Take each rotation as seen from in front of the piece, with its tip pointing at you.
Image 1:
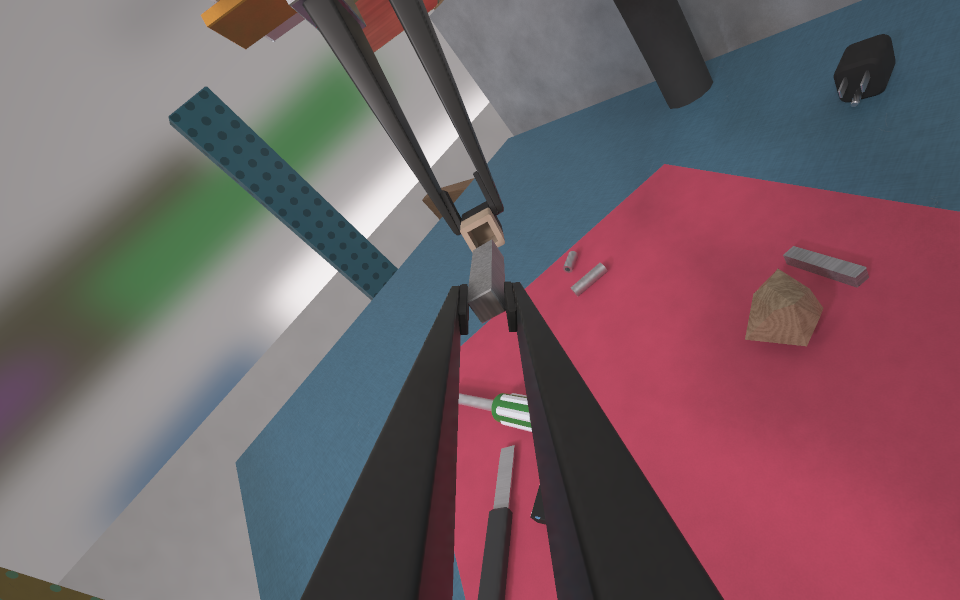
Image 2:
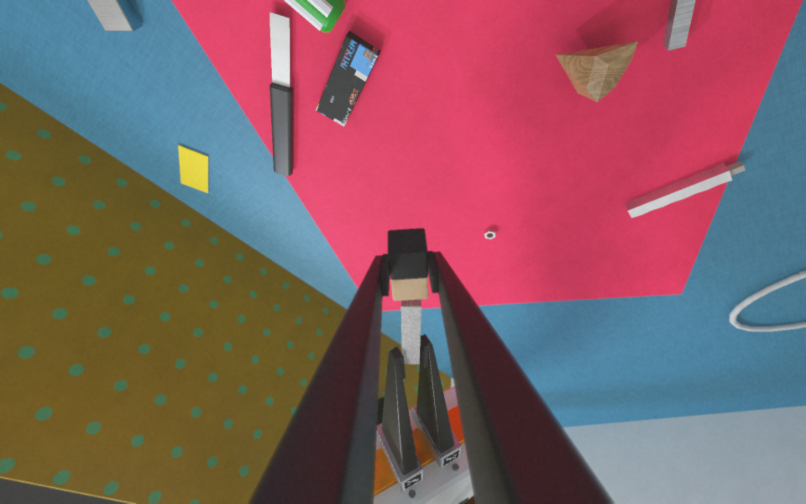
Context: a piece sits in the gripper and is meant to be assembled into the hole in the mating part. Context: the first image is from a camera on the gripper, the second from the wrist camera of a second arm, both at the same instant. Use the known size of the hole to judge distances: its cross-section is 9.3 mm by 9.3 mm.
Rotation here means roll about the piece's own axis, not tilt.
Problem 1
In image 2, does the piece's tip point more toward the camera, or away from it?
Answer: toward
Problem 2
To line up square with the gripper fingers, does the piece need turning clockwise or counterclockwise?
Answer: counterclockwise
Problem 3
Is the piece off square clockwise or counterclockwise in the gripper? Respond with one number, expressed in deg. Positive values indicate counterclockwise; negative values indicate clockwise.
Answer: -29.0
